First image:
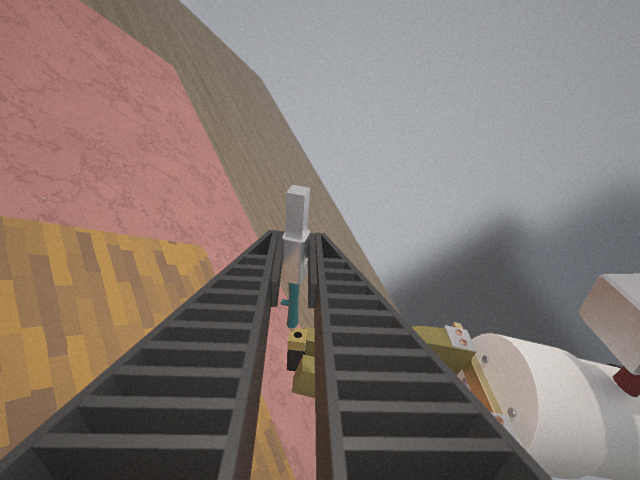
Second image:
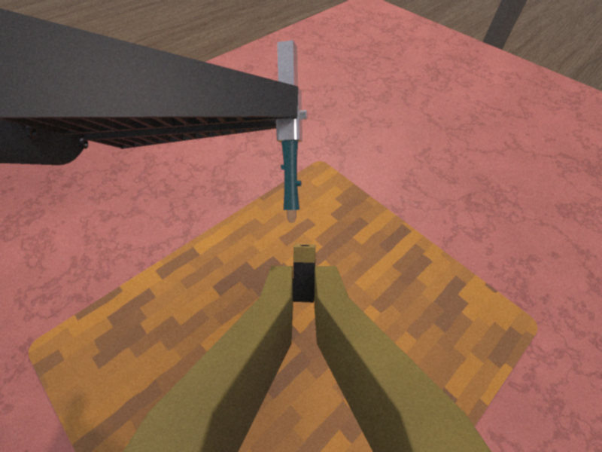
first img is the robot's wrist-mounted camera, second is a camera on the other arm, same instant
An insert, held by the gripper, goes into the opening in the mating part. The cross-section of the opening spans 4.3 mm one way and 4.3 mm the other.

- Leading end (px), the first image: (292, 330)
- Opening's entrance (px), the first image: (297, 334)
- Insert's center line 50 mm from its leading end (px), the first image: (295, 246)
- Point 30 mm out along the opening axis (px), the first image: (300, 290)
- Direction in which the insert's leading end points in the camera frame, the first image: [-0.08, 0.82, 0.56]
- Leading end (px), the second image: (291, 222)
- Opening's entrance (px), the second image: (304, 245)
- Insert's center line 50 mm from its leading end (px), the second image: (288, 105)
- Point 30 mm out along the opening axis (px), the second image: (306, 176)
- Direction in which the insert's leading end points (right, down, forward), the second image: [0.02, 1.00, 0.10]
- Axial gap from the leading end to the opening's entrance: 10 mm
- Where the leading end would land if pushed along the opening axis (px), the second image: (291, 244)
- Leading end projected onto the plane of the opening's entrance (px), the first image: (291, 343)

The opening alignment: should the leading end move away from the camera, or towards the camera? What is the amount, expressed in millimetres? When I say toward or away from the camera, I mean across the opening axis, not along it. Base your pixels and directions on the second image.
Towards, 3 mm

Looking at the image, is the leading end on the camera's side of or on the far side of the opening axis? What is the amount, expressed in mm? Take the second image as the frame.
Far side, 3 mm
